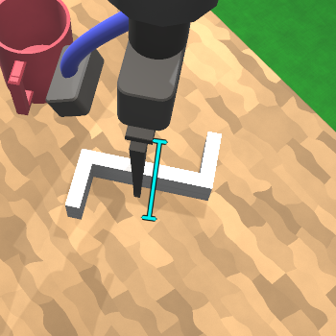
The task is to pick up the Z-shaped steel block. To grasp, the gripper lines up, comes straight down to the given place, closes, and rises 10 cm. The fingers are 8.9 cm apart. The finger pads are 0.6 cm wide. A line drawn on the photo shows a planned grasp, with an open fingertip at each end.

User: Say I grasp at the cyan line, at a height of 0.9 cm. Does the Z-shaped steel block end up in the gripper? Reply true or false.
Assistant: true
